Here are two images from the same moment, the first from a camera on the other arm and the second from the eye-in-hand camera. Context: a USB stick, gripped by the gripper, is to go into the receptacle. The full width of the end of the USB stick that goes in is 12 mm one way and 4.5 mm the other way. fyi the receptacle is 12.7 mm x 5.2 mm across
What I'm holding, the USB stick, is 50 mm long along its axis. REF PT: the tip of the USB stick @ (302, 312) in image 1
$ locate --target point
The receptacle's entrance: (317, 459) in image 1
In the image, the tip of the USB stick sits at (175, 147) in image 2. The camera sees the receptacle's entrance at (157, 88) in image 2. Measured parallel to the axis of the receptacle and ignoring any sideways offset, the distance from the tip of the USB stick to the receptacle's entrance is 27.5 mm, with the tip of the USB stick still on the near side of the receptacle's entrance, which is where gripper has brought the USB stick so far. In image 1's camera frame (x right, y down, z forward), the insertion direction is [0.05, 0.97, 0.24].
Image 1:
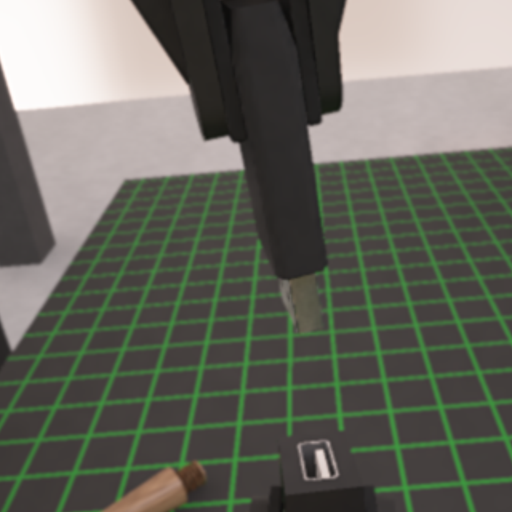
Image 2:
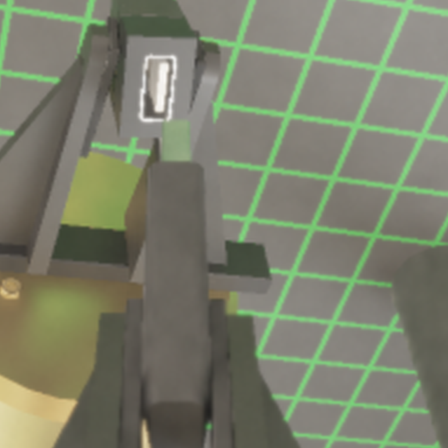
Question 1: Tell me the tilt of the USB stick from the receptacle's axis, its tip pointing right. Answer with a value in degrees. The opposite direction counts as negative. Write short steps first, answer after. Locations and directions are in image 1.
Tip at (302, 312)
30 mm back along its center line: (273, 146)
If it were straight, that would be at (291, 133)
The difference has a component of 18.3 px left
At about 6.51 px/mm, that's 18.3 / 6.51 = 2.8 mm
Its tail end leans asin(2.8 / 30) = 5° that way, so its tip points right
So: +5
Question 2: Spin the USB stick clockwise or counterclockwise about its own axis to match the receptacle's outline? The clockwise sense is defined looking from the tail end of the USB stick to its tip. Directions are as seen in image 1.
Clockwise
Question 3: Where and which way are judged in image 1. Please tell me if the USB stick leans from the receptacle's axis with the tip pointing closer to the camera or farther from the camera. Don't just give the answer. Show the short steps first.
If it were straight, the USB stick would be seen about 73° from end-on
It's seen about 56° from end-on
Its tail end leans 73 - 56 = 17° closer to the camera, so its tip points farther from the camera
So: Farther
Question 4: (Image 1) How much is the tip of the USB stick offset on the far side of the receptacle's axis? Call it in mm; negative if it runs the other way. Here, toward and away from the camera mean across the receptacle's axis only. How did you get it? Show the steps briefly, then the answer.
Image 1: tip at (302, 312), receptacle at (317, 459)
Image 2: tip at (175, 147), receptacle at (157, 88)
Let g be the gap along the axis, d the offset away from image 1's camera, and s the offset to the right in image 1
s ≈ -1.0 mm
In image 1 it looks 24.3 mm out along the axis: 0.87 g + 0.49 d = 24.3
In image 2 it looks 10.0 mm out along the axis: 0.4 g - 0.8 d + 0.44 s = 10.0
Solving: g = 27.5 mm, d = 0.7 mm
So: +0.7
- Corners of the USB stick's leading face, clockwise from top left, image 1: (282, 298), (306, 292), (324, 328), (298, 335)
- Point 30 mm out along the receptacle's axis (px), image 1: (307, 299)
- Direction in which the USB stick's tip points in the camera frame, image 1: [0.13, 0.84, 0.52]
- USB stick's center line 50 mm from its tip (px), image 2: (176, 429)
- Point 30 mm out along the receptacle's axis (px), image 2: (183, 159)
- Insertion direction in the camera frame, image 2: [-0.14, -0.32, 0.94]
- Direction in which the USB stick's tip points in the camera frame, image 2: [0.02, -0.58, 0.82]
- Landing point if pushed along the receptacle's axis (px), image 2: (153, 84)
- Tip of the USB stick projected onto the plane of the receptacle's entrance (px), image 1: (311, 458)
